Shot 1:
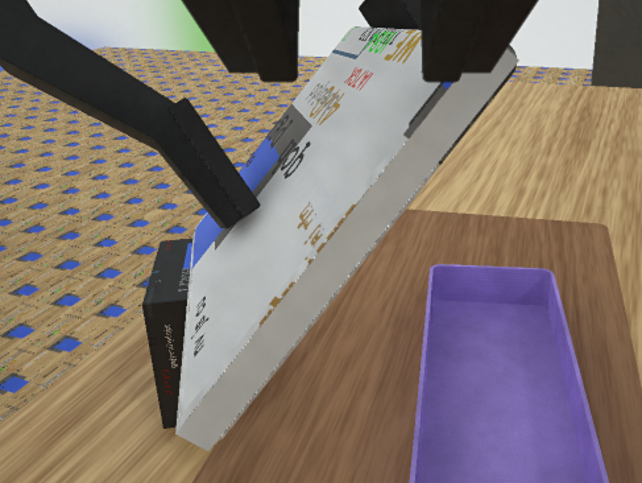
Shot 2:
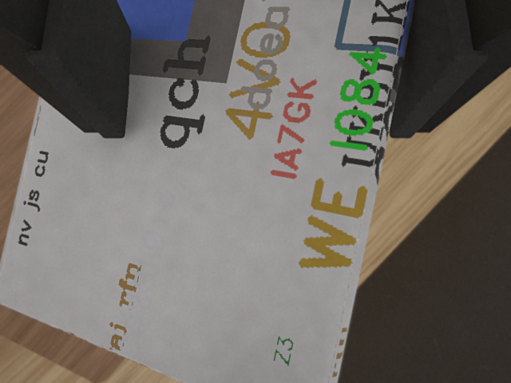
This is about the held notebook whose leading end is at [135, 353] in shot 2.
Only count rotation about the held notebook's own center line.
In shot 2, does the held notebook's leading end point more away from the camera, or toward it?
Away

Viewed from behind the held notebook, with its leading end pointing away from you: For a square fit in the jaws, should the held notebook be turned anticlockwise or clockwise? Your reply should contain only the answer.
Anticlockwise

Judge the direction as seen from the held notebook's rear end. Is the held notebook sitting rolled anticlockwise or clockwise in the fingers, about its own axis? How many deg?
Clockwise, 21°
